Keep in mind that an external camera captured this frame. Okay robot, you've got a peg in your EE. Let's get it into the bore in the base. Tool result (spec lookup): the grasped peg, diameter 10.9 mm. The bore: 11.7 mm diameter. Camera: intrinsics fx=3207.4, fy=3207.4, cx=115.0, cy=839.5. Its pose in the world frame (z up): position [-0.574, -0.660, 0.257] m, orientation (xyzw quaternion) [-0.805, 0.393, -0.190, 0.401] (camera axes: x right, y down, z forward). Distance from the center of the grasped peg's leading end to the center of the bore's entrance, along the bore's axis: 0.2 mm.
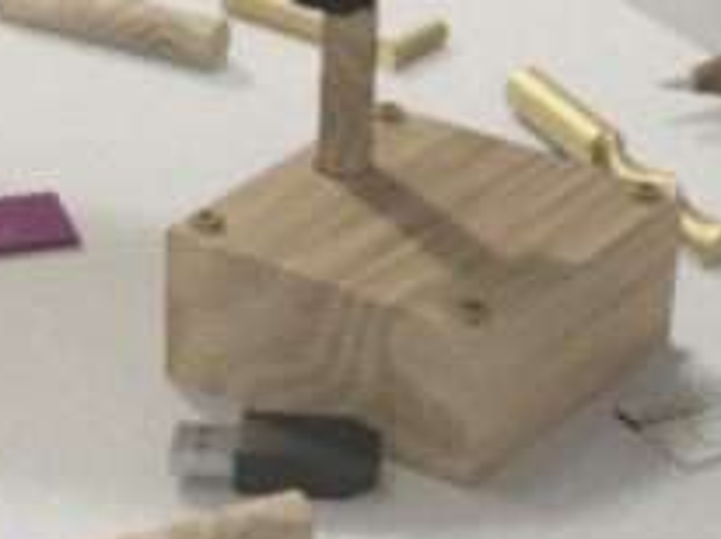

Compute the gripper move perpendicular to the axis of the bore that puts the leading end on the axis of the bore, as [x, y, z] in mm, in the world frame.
[0.0, 0.0, 0.0]
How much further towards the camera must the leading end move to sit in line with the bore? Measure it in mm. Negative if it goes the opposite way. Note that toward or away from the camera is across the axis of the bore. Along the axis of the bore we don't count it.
0.0
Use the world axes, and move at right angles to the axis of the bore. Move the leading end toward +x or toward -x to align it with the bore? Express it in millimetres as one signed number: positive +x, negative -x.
0.0
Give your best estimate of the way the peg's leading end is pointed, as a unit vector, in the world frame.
[0.00, 0.00, -1.00]
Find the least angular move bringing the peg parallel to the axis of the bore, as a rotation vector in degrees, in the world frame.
[0, 0, 0]
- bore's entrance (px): [344, 164]
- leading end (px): [344, 163]
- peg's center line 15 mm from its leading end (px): [347, 90]
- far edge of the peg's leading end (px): [345, 151]
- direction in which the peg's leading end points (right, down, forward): [0.01, 0.79, 0.61]
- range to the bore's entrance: 63.4 cm
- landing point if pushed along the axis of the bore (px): [344, 164]
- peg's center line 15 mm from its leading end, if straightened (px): [347, 90]
